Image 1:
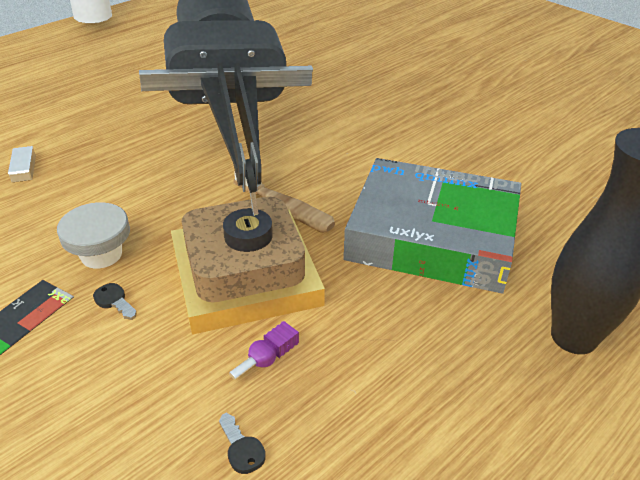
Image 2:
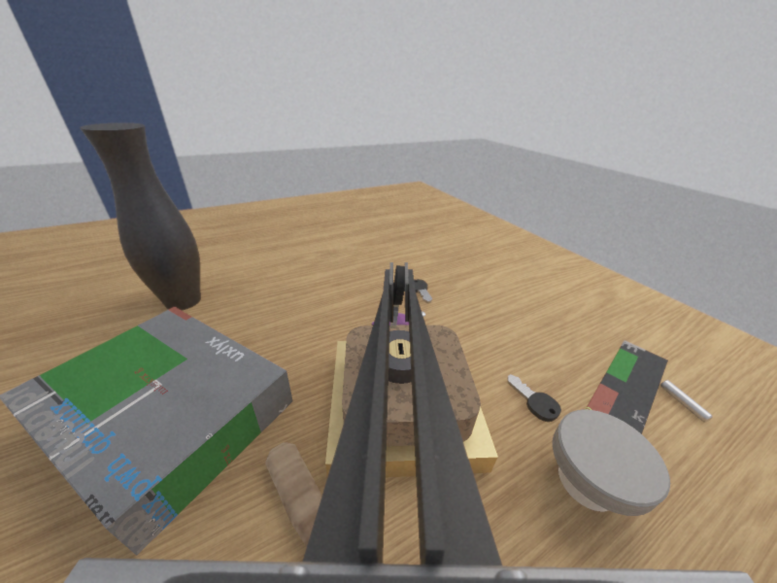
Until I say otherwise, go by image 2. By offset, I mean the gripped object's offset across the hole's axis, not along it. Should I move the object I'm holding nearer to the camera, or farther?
I should move it nearer.
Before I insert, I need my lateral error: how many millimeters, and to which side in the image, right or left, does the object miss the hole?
5.4 mm, left
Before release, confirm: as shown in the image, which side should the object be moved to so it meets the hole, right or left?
Right
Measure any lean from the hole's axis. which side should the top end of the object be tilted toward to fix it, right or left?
left
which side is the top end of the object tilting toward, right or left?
right
